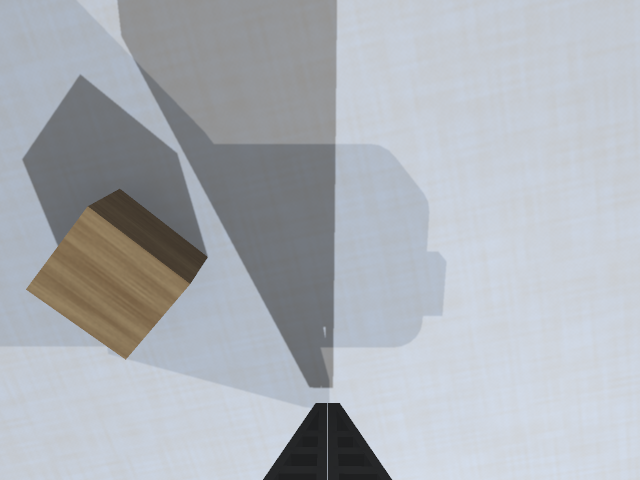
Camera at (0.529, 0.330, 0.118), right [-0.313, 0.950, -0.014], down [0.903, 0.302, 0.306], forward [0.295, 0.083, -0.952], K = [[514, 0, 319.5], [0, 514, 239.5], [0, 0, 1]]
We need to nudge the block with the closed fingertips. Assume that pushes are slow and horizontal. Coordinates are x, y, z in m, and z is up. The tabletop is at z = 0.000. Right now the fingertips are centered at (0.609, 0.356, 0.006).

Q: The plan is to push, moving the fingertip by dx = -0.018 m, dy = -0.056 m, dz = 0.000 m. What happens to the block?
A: It slides, and turns clockwise by about 30° (seen from above).

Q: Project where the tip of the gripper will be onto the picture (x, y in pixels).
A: (128, 293)

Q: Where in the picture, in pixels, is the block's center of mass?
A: (122, 272)
